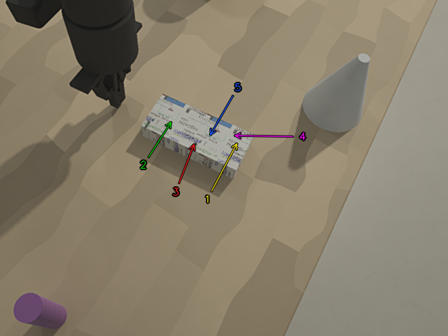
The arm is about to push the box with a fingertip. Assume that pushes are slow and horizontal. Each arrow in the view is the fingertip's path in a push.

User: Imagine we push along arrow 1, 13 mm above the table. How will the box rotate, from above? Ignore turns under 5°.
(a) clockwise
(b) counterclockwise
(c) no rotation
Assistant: b
